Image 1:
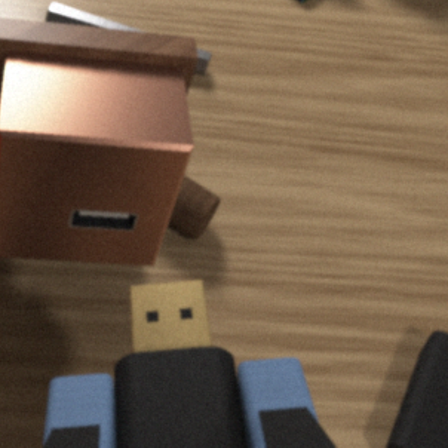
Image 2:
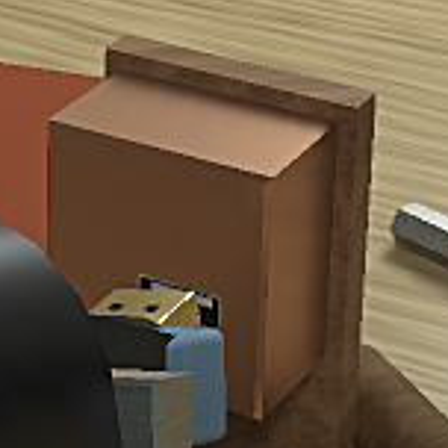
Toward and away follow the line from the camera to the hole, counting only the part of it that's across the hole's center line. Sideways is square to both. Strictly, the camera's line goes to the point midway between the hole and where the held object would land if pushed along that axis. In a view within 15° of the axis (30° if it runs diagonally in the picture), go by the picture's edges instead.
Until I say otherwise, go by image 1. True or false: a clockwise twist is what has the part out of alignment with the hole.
False
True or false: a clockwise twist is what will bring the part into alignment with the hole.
True
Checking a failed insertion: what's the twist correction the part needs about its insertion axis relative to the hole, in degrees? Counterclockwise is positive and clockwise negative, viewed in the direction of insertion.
-15°
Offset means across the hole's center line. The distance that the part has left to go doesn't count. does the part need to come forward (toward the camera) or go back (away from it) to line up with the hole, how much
back, 10 mm
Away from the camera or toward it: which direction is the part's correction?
Away from the camera.
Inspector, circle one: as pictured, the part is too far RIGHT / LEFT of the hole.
Right
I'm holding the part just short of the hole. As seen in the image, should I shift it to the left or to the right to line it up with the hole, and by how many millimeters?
To the left, 11 mm
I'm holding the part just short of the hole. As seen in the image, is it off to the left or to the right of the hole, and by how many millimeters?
To the right, 11 mm
